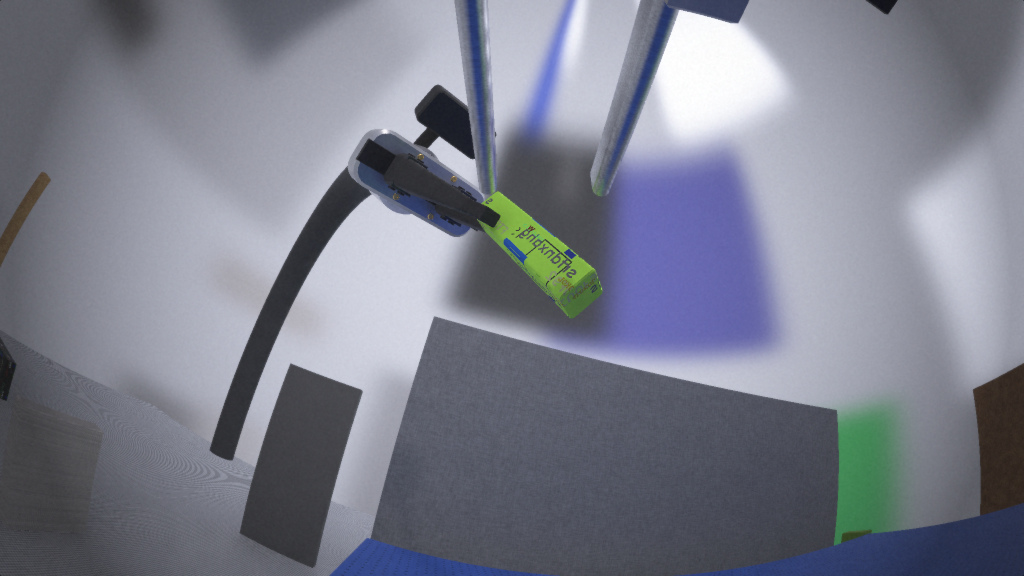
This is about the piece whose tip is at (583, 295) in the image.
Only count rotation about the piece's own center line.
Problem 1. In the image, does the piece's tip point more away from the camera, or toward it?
toward

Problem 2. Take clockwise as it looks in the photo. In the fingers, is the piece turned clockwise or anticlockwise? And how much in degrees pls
18.9 deg clockwise
